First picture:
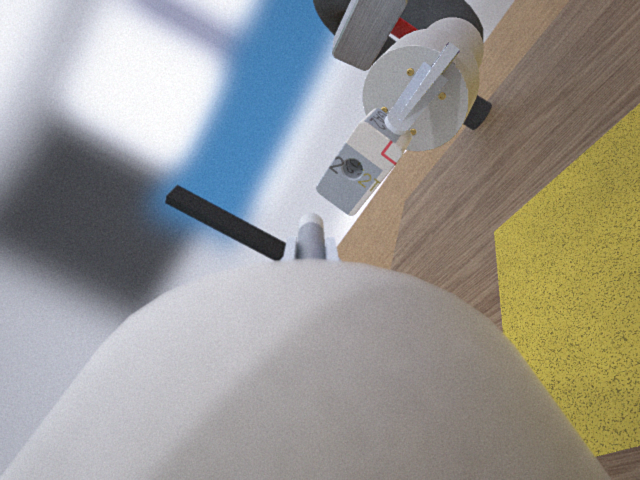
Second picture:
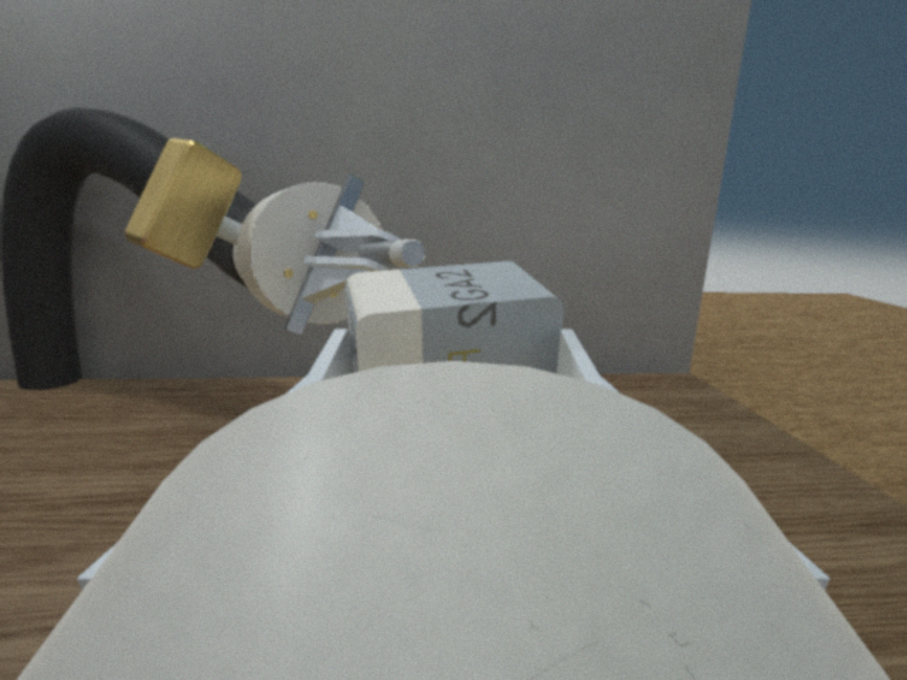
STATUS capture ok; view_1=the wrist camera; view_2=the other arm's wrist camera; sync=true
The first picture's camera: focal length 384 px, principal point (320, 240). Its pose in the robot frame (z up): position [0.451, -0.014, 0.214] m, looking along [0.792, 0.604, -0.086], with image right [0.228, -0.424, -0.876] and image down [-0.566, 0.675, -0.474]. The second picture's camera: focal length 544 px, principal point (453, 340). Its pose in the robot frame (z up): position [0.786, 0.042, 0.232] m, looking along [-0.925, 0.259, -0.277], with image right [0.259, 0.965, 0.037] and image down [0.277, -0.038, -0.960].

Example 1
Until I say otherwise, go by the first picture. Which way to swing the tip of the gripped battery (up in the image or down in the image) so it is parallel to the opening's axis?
Up

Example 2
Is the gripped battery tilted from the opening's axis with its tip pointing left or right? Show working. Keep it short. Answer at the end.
Tip at (311, 224)
30 mm back along its center line: (311, 256)
If it were straight, that would be at (280, 262)
The difference has a component of 28.6 px right
At about 2.64 px/mm, that's 28.6 / 2.64 = 10.8 mm
Its rear end leans asin(10.8 / 30) = 21° that way, so its tip points left
Final answer: Left

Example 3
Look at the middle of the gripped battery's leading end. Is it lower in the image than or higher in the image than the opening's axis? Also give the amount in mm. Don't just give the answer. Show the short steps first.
Tip at (311, 224), opening at (352, 169)
Gap along the axis ≈ 56.1 mm
Pushed straight in, it lands at (349, 176)
Its miss has a component of 7.4 px down in the image
Scale that way ≈ 1.76 px/mm
Offset = 7.4 / 1.76 = 4.2 mm
Final answer: Lower, 4.2 mm
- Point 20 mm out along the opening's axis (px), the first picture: (341, 183)
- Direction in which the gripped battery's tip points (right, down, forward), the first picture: [-0.02, -0.41, 0.91]
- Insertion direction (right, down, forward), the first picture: [0.35, -0.49, 0.80]
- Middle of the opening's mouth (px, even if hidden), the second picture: (434, 304)
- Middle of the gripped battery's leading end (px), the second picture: (413, 253)
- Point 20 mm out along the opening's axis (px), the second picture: (420, 282)
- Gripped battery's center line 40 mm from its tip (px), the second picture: (371, 254)
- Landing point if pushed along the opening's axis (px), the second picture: (449, 305)
